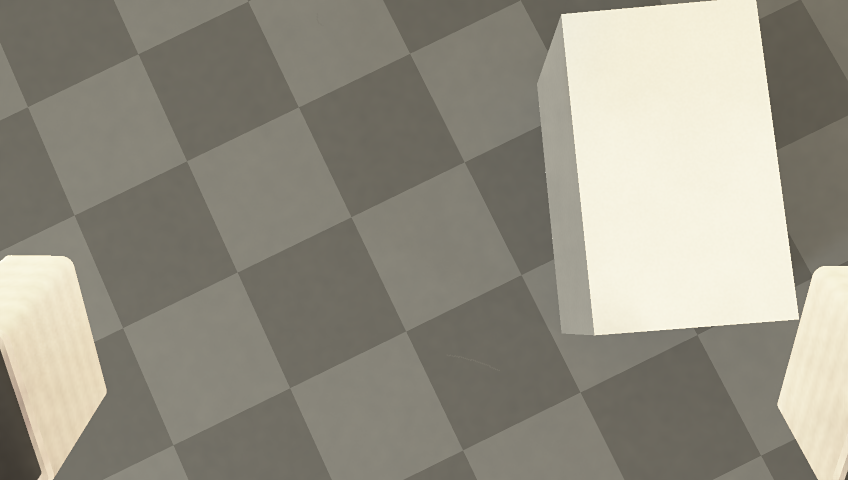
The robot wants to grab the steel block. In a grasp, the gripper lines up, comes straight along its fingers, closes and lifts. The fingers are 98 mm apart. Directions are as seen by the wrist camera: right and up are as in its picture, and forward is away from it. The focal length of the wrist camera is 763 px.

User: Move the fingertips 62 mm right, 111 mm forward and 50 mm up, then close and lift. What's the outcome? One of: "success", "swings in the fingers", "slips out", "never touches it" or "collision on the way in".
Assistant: swings in the fingers

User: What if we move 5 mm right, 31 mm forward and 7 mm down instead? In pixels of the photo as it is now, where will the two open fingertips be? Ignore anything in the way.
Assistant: [190, 346] and [735, 356]

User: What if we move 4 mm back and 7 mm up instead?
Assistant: [81, 284] and [805, 294]
